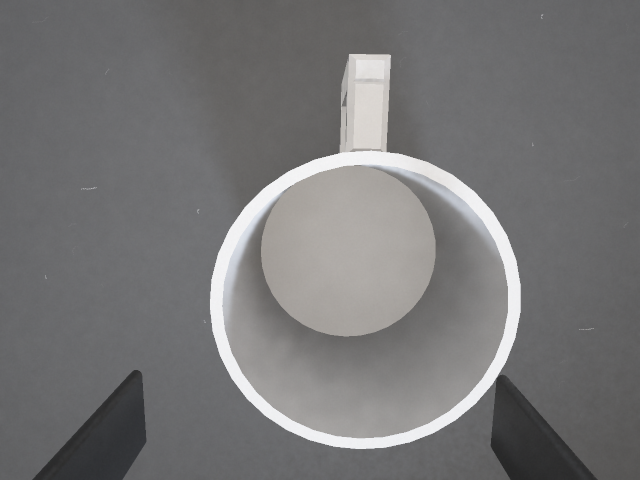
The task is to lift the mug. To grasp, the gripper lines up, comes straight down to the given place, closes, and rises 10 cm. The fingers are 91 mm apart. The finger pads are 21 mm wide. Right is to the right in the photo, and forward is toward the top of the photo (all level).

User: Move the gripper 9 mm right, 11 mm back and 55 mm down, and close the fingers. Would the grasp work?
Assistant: No.

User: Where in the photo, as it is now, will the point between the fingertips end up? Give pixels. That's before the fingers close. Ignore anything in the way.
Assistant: [343, 356]
